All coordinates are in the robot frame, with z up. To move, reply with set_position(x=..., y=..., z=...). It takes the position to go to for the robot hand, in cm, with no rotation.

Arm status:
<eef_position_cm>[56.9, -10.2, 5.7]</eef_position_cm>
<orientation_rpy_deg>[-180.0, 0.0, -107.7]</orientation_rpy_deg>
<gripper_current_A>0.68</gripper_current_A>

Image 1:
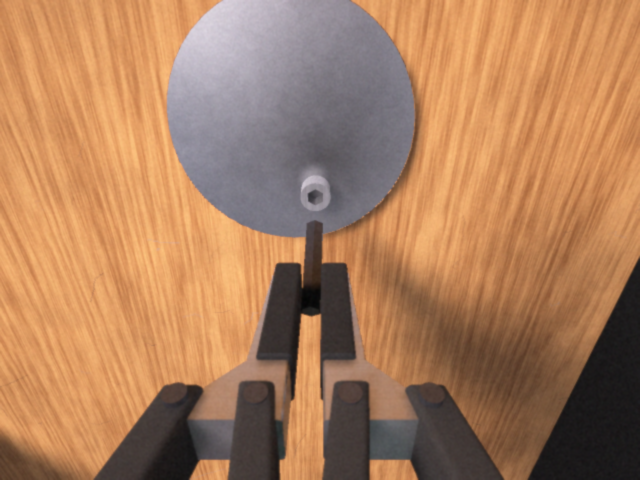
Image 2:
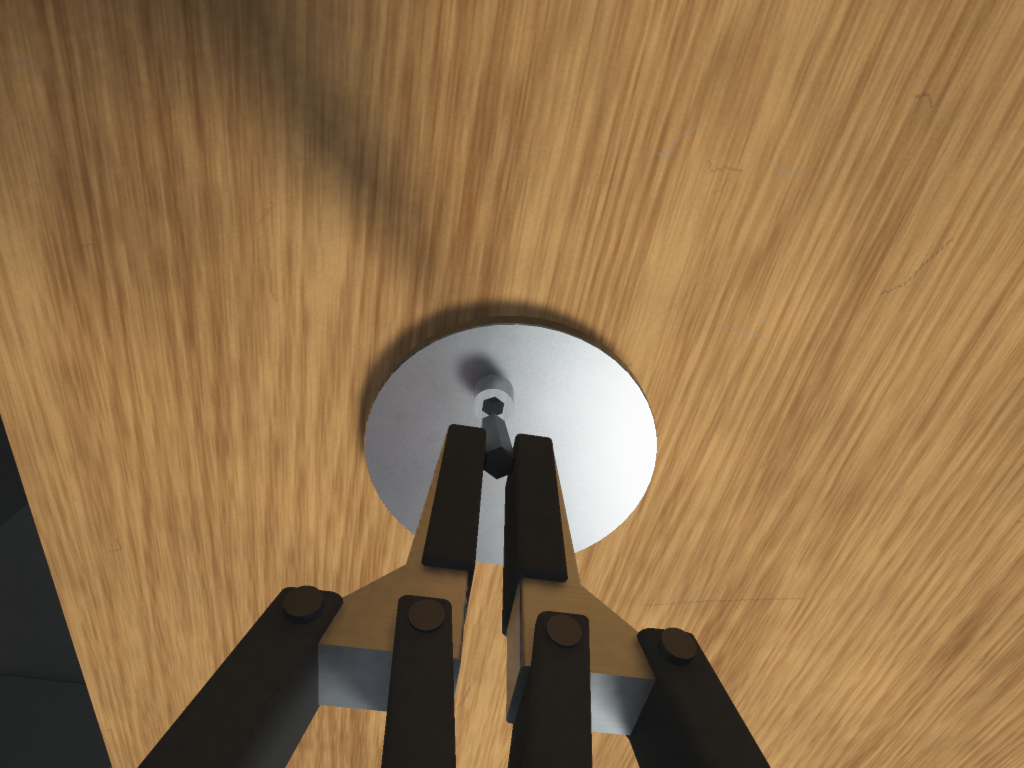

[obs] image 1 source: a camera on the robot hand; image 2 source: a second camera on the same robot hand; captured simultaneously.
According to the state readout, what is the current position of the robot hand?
[56.9, -10.2, 5.7]

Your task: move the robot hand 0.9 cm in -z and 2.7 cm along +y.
set_position(x=56.9, y=-7.5, z=4.8)

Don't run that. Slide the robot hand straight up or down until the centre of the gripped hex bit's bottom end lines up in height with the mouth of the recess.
set_position(x=56.9, y=-10.2, z=4.0)
